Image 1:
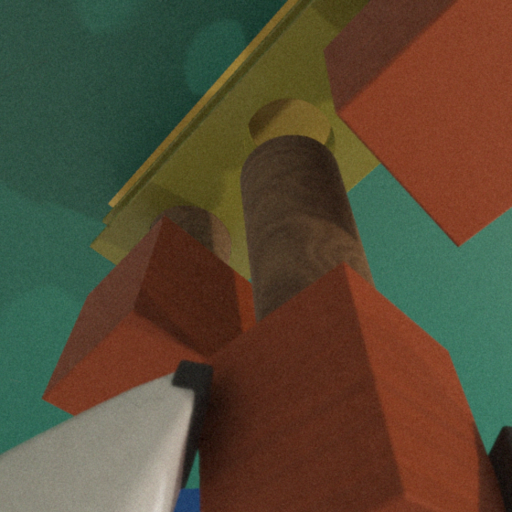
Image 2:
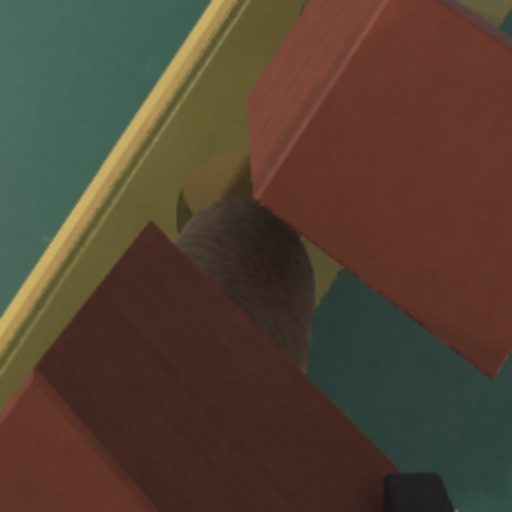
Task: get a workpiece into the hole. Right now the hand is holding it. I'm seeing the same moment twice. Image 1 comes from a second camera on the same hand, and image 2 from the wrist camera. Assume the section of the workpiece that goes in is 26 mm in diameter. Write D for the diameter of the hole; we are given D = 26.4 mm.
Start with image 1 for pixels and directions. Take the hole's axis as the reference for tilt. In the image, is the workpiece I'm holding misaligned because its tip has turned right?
No
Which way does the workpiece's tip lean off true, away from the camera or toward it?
Toward
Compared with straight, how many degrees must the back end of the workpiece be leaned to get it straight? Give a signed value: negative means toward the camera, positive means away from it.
-10°
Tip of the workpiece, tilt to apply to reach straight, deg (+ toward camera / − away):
-10°
